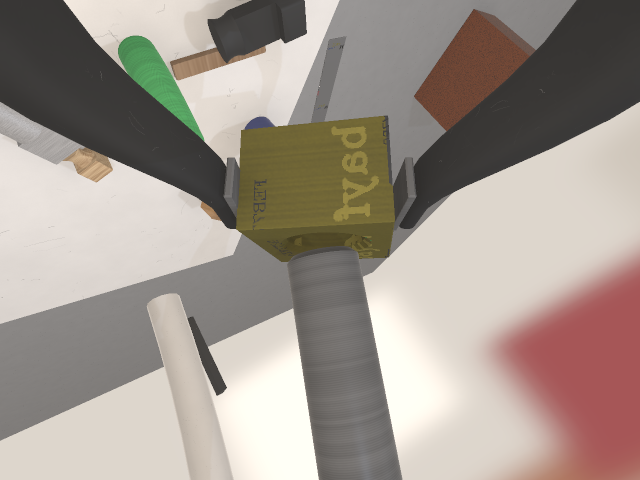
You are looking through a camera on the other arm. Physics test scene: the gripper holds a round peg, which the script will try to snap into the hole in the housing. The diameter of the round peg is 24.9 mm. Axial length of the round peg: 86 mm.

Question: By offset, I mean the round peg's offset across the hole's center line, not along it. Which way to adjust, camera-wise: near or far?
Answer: Near.
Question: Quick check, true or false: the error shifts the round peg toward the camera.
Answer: False
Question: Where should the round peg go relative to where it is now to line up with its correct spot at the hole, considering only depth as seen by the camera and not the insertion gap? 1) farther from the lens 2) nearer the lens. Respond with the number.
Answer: 2
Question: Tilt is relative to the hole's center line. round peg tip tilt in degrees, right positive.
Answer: -9
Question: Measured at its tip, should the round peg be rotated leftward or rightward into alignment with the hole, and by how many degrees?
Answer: Rightward, 9°
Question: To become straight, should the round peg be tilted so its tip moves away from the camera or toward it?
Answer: It should be tilted so its tip moves away from the camera.
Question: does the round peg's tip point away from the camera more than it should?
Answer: no
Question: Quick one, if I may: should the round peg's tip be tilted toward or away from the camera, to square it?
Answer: Away
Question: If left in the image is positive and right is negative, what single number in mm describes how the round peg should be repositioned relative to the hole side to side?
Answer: -1.5 mm
